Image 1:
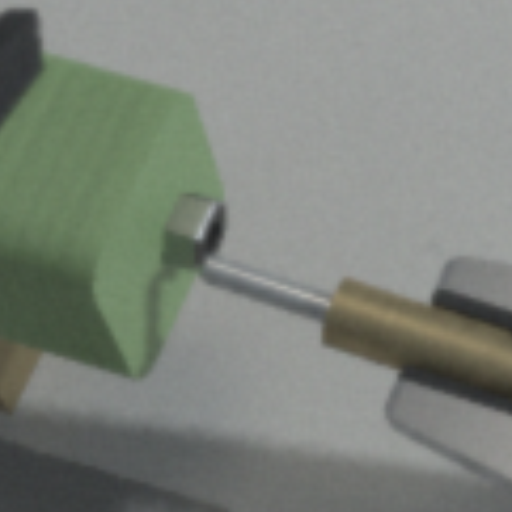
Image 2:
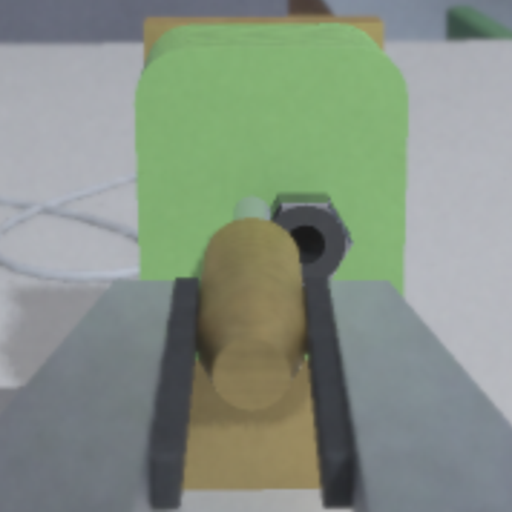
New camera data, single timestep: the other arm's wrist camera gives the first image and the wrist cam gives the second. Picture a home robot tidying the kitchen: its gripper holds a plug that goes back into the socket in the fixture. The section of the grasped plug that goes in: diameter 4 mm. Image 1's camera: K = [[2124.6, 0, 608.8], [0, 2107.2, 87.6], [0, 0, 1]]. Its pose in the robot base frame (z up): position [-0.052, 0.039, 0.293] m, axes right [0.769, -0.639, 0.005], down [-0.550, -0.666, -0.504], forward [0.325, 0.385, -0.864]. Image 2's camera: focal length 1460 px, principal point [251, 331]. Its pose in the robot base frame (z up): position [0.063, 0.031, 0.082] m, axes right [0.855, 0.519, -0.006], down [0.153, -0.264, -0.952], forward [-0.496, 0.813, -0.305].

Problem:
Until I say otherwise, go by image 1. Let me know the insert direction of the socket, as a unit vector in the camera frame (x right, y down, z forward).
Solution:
[-0.95, -0.27, 0.15]
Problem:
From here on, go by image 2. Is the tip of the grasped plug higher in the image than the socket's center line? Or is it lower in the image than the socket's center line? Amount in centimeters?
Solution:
Higher, 0.41 cm
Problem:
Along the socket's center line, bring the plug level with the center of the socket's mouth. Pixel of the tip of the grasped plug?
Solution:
[251, 208]
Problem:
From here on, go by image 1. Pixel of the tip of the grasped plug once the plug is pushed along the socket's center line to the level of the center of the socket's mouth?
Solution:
[189, 262]
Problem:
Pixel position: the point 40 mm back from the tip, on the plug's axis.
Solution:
[498, 366]
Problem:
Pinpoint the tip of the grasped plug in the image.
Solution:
[204, 266]
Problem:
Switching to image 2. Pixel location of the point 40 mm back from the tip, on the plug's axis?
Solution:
[251, 345]
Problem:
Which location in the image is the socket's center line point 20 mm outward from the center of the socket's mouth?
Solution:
[316, 296]
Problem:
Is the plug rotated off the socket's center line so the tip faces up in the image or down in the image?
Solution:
Up
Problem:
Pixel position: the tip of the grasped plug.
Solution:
[251, 213]
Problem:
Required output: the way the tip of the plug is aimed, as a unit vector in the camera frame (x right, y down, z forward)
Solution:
[0.00, -0.35, 0.94]
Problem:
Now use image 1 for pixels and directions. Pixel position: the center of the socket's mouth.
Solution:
[212, 237]
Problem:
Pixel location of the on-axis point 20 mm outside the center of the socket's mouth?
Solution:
[355, 279]
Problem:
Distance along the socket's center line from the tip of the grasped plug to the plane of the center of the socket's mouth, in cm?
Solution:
0.20 cm
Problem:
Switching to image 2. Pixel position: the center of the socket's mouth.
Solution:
[304, 244]
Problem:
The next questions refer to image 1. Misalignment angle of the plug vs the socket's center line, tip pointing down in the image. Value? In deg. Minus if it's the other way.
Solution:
-2
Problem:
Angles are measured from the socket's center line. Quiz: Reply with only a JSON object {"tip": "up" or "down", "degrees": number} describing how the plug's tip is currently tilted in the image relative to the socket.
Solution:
{"tip": "up", "degrees": 2}
